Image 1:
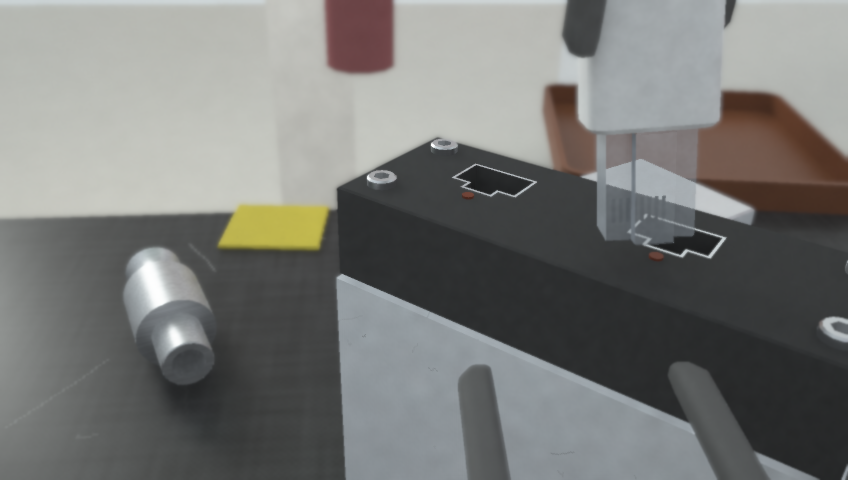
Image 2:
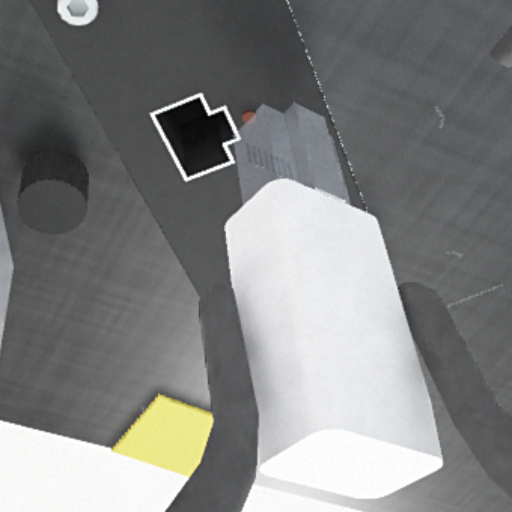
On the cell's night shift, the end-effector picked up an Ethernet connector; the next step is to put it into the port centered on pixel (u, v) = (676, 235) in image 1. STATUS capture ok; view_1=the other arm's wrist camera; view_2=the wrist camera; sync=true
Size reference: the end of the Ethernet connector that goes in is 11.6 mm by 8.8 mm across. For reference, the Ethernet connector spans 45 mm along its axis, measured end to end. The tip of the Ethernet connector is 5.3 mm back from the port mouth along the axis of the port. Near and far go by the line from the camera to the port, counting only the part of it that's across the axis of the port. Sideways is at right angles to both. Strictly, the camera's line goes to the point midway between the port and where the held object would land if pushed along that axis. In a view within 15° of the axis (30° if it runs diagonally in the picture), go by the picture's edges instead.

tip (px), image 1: (643, 231)
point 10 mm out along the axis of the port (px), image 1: (689, 175)
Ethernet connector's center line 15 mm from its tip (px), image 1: (645, 123)
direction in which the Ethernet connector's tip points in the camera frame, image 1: [0.08, 0.94, 0.32]
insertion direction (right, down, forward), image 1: [-0.02, 0.87, 0.49]
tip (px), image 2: (282, 135)
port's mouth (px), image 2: (193, 138)
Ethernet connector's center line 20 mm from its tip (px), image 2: (307, 255)
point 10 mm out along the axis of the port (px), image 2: (199, 179)
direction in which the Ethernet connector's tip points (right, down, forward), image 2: [-0.03, -0.71, 0.70]
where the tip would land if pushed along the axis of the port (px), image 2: (276, 114)
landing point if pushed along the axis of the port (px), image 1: (637, 264)
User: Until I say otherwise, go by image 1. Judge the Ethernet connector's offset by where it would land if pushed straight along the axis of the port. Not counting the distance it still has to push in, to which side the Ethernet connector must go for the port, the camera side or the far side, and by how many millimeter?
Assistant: To the far side, 11.1 mm.
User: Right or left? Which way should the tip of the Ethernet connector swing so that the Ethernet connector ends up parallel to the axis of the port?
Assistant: left
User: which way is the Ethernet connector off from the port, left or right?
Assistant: left
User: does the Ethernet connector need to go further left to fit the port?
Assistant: no
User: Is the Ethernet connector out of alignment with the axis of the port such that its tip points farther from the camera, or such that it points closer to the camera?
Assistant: closer
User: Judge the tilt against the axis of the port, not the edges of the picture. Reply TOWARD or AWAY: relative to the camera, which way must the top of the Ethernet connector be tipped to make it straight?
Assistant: TOWARD
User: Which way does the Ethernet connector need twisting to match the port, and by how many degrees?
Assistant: Clockwise, 34.3°
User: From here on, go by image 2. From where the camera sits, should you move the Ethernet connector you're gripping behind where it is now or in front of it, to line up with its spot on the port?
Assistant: Behind
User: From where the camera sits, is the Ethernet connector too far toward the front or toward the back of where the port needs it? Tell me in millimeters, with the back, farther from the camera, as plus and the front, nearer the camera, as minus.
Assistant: -0.7 mm
